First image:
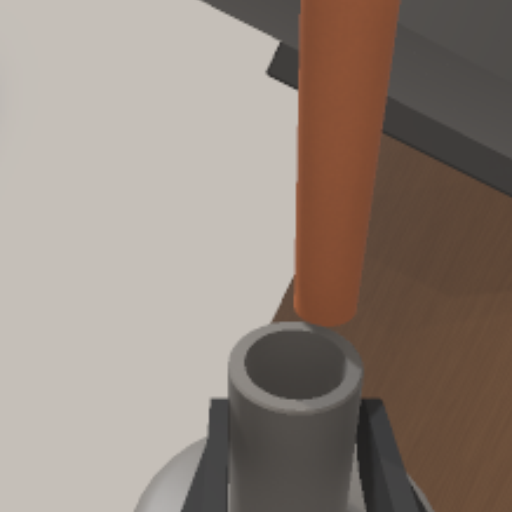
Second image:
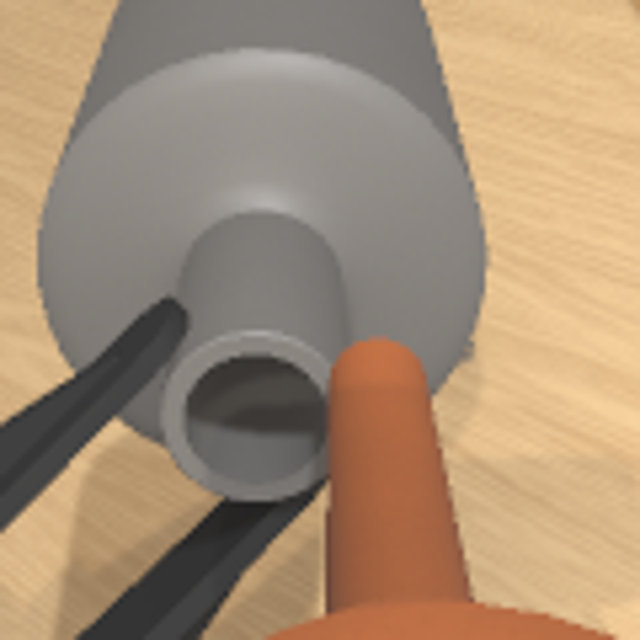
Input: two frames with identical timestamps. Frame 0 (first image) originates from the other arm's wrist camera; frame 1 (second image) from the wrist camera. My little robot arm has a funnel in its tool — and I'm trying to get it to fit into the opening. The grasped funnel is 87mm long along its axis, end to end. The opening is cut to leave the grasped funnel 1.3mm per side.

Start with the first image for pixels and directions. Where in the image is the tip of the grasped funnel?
(325,306)
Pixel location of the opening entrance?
(295,362)
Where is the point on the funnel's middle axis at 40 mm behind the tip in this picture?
(344,66)
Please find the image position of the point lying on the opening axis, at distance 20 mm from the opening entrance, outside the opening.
(302,251)
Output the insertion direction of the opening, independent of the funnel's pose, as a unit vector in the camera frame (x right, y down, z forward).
[0.00, 0.83, 0.56]
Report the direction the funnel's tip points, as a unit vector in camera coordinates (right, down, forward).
[0.00, 0.83, 0.56]
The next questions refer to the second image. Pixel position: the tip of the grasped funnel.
(377,383)
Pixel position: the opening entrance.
(255,420)
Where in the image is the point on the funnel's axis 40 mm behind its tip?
(397,592)
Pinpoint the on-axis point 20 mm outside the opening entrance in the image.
(251,516)
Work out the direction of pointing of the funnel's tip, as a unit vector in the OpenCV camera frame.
[-0.01, -0.44, 0.90]
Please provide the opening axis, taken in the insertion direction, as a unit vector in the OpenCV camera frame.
[-0.01, -0.44, 0.90]
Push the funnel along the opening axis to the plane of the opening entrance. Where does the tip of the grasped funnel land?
(377,379)
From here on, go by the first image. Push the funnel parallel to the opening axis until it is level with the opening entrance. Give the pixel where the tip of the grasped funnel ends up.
(324,310)
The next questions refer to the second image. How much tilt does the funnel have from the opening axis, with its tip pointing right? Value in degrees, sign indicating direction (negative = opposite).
0
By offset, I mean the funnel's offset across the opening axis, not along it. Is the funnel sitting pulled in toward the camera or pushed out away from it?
Pulled in toward the camera, 4.4 mm.
